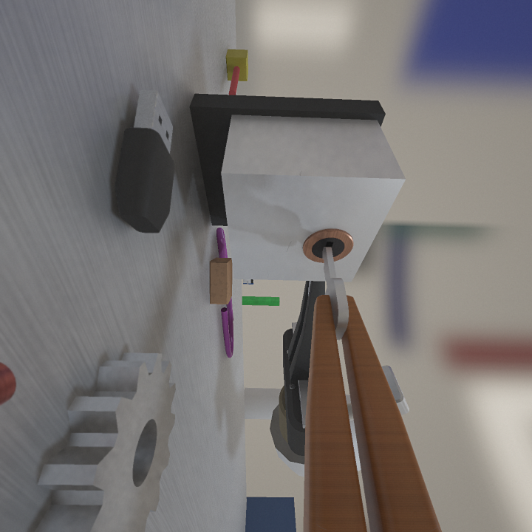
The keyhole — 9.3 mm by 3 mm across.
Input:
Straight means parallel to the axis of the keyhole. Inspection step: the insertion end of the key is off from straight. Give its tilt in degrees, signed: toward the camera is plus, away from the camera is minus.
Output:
-4°
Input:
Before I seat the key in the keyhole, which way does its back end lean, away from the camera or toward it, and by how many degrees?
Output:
Toward the camera, by 4 degrees.
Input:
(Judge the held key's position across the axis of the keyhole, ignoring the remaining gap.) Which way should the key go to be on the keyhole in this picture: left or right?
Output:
right
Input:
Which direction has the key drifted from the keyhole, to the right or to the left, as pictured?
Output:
It has drifted to the left.
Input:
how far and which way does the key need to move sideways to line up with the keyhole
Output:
1 mm right
